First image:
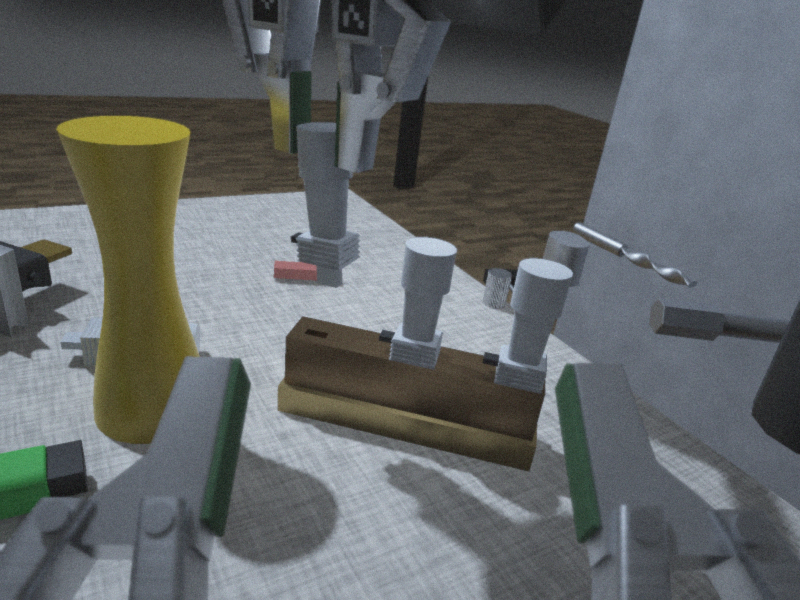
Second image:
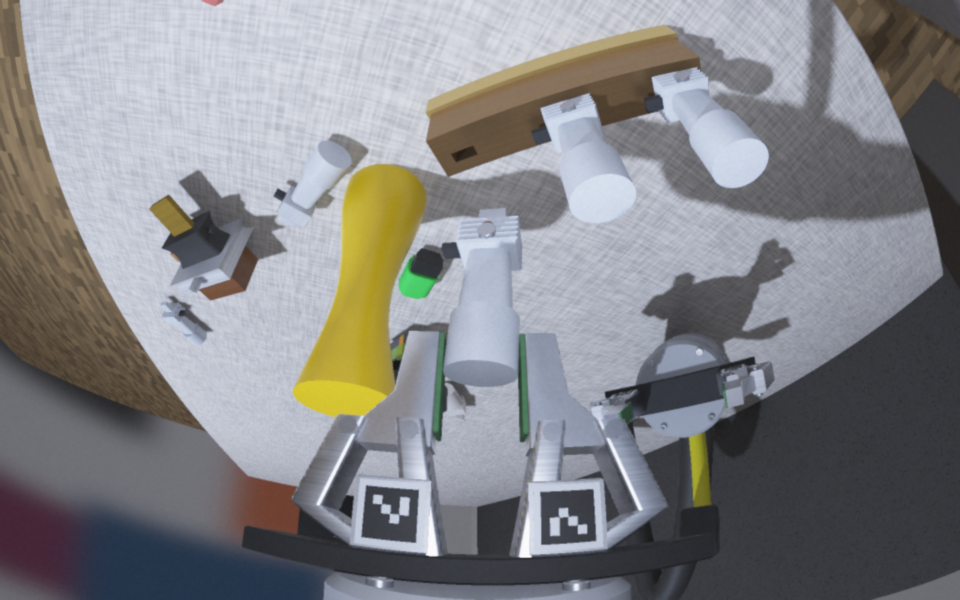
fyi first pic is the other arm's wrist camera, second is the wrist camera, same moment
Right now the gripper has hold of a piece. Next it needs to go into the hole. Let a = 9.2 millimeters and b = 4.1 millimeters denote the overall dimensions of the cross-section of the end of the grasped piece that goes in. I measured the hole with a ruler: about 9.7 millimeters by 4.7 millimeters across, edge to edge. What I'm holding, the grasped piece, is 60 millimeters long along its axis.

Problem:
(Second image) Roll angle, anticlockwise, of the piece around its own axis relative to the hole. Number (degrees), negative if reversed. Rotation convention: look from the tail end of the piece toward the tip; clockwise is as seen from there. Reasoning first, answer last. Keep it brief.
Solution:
Across its tip, its midline runs from [481, 213] to [505, 212]
Matched to the hole, that would run from [482, 215] to [505, 209]
So it's rolled about 14° clockwise
=> -14
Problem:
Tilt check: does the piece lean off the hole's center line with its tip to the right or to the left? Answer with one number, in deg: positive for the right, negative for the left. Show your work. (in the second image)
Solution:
Tip at [493, 212]
50 mm back along its center line: [483, 339]
If it were straight, that would be at [499, 336]
The difference has a component of 16.4 px to the left
At about 3.68 px/mm, that's 16.4 / 3.68 = 4.5 mm
Its tail end leans asin(4.5 / 50) = 5° that way, so its tip points to the right
=> +5
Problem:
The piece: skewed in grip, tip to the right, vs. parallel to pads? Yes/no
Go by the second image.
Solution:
yes
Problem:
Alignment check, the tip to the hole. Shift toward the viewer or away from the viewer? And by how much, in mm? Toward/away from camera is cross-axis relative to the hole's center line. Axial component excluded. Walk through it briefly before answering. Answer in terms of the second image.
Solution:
The second image: tip at [493, 212], hole at [464, 154]
The first image: tip at [329, 284], hole at [316, 333]
Let g be the gap along the axis, d the offset away from the second image's camera, and s the offset to the right in the second image
s ≈ 10.6 mm
In the second image it looks 20.3 mm out along the axis: 0.54 g + 0.84 d - 0.05 s = 20.3
In the first image it looks 19.8 mm out along the axis: 0.86 g - 0.39 d - 0.34 s = 19.8
Solving: g = 29.8 mm, d = 5.7 mm
=> toward, 5.7 mm
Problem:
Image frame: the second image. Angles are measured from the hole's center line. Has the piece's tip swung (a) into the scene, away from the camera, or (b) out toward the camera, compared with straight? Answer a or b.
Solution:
b
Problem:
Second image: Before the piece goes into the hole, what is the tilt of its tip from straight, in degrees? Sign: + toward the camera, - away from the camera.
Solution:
+2°
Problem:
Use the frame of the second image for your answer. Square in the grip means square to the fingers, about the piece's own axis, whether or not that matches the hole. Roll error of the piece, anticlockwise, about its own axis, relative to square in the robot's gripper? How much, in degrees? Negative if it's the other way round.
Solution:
+10
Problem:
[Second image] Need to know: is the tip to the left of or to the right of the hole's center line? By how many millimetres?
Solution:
right, 10.6 mm
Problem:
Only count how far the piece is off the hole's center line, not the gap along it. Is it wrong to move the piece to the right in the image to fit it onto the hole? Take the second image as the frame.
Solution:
Yes
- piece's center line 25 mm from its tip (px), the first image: [327, 223]
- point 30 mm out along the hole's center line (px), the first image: [320, 271]
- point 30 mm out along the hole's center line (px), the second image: [462, 201]
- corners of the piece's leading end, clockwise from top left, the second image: [480, 209], [505, 207], [506, 216], [482, 217]
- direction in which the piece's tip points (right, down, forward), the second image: [0.08, -0.83, 0.56]
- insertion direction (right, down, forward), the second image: [-0.01, -0.81, 0.59]
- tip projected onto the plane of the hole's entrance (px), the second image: [490, 165]
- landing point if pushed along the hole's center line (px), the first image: [325, 347]
